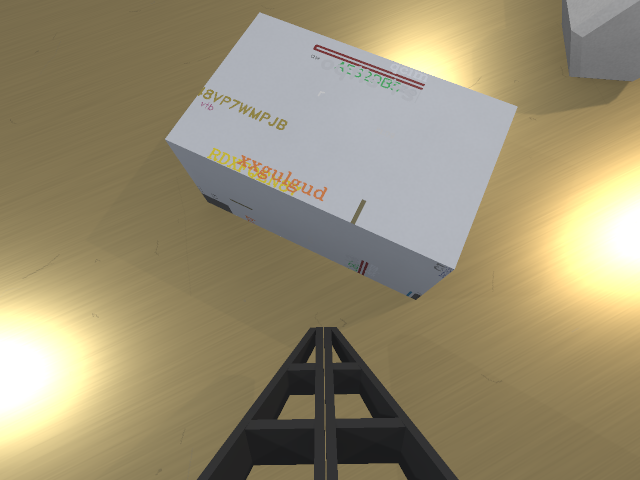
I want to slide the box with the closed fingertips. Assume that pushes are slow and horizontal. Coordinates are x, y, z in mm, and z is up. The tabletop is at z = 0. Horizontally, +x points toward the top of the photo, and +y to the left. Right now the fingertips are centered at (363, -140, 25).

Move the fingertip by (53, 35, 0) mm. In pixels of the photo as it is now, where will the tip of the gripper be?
(204, 147)

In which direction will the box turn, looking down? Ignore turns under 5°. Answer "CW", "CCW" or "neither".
CW

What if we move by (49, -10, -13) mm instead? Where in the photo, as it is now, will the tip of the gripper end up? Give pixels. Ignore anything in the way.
(354, 181)

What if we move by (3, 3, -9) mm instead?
(311, 327)
